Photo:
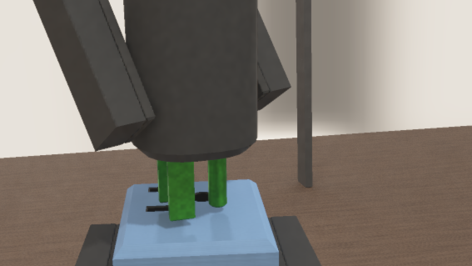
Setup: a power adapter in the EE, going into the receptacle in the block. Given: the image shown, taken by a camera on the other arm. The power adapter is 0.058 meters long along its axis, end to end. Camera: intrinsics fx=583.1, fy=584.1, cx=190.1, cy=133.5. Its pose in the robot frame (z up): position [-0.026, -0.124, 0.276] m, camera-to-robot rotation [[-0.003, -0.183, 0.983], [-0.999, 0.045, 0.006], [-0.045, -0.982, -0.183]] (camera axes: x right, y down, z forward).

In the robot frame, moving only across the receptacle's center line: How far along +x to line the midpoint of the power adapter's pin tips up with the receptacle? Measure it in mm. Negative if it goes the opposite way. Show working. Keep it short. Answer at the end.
Move right ≈ -3.8 mm, along [0.01, -1.00, 0.00]
Move to the far side ≈ 10.4 mm, along [0.99, 0.01, 0.13]
x: -3.8 × 0.01 + 10.4 × 0.99 = 10.3 mm
=> +10.3
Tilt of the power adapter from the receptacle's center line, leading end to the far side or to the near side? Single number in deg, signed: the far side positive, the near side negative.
-3
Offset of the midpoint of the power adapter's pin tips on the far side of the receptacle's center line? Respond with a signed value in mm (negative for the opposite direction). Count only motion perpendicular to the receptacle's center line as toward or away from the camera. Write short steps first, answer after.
Leading end at (195, 207), receptacle at (181, 197)
Gap along the axis ≈ 1.7 mm
Pushed straight in, it lands at (196, 213)
Its miss has a component of 16.6 px to the near side
Scale that way ≈ 1.6 px/mm
Offset = 16.6 / 1.6 = 10.4 mm
=> -10.4
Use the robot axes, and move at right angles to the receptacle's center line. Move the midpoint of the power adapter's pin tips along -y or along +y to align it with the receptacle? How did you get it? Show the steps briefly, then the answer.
Move right ≈ -3.8 mm, along [0.01, -1.00, 0.00]
Move to the far side ≈ 10.4 mm, along [0.99, 0.01, 0.13]
y: -3.8 × -1.0 + 10.4 × 0.01 = 3.9 mm
=> +y
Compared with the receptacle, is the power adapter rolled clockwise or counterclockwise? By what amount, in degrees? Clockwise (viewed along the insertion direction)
Counterclockwise, 13°
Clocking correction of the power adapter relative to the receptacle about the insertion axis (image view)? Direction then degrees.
CW 13 deg
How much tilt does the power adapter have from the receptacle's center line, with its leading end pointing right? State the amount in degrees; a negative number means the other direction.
-1
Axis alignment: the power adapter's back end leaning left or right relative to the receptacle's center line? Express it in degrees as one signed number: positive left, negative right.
-1
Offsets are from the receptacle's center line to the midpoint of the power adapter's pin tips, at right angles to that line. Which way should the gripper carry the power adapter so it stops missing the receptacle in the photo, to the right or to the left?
It should carry it to the left.
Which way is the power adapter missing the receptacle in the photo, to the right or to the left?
It's missing it to the right.
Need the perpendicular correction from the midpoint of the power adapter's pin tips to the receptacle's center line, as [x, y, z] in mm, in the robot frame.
[10.2, 3.9, 1.3]
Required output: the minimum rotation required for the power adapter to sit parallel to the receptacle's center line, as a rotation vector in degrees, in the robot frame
[0, -3, 0]
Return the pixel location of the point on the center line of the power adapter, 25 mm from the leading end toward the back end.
(193, 112)
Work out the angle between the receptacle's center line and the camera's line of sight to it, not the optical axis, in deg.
66°
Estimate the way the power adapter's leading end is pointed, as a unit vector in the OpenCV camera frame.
[0.03, 0.97, 0.25]
